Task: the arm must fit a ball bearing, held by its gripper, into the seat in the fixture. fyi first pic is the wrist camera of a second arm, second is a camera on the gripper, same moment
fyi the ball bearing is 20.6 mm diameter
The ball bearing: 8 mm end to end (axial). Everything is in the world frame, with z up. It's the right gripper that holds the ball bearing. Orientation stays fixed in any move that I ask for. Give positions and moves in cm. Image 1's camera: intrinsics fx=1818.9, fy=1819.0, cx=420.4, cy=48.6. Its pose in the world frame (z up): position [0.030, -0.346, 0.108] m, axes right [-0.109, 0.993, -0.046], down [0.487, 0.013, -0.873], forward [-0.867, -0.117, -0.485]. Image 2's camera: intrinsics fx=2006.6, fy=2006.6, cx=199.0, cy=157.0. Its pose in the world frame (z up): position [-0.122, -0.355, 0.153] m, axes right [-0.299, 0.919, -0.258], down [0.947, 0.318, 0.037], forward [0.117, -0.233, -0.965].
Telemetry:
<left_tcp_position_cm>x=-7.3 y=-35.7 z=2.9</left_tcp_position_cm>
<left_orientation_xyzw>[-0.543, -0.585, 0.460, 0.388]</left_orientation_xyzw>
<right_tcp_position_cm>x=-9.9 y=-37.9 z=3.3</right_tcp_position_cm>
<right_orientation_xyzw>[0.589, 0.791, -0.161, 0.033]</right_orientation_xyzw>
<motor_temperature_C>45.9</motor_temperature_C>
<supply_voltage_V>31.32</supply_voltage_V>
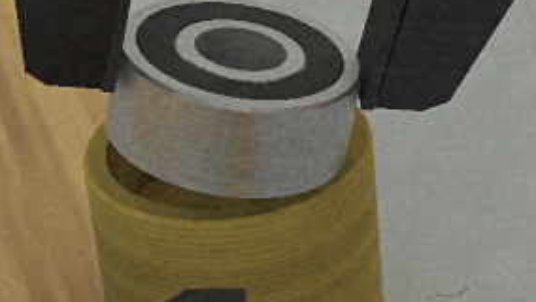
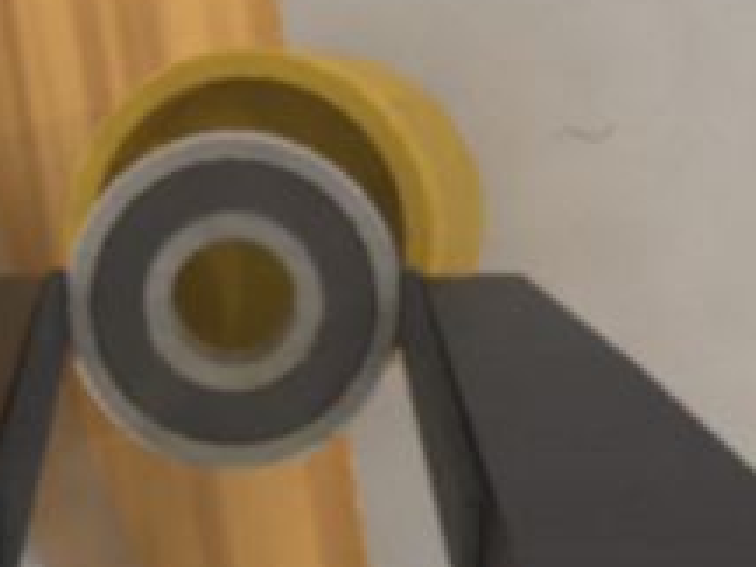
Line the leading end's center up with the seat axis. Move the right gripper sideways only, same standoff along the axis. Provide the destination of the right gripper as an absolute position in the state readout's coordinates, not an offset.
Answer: x=-10.2 y=-38.0 z=3.3
